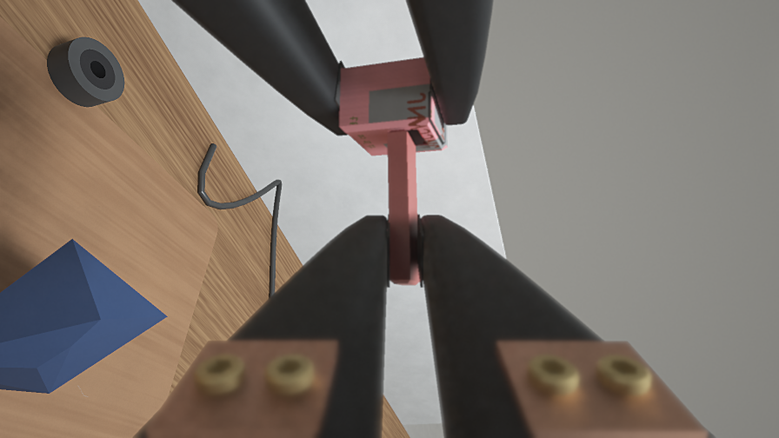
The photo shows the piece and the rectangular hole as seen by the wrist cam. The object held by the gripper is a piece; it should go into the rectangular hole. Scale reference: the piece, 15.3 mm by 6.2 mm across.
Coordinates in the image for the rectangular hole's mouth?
[410, 140]

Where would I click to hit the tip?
[401, 137]

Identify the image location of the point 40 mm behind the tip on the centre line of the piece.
[404, 260]

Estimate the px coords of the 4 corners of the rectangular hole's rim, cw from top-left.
[390, 132], [416, 130], [427, 147], [404, 149]

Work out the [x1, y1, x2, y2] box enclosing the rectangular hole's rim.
[390, 130, 427, 149]

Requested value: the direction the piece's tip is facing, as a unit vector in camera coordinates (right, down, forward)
[-0.02, -0.98, 0.18]

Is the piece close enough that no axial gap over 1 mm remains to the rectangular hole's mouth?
yes

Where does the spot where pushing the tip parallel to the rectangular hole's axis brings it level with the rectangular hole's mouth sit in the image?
[401, 136]

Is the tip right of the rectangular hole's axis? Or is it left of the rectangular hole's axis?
left

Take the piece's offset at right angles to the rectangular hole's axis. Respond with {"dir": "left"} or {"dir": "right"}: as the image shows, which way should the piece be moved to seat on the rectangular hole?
{"dir": "right"}

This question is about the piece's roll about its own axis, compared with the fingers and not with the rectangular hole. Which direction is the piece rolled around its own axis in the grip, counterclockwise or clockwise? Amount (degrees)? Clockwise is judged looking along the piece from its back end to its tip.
counterclockwise, 13°

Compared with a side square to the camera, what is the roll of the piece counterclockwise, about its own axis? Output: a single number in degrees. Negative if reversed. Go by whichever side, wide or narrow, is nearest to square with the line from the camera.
11

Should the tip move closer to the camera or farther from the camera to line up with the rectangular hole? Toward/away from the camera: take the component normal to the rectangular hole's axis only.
farther

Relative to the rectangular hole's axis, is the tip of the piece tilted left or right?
left

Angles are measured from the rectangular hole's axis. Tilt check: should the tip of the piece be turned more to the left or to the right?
right
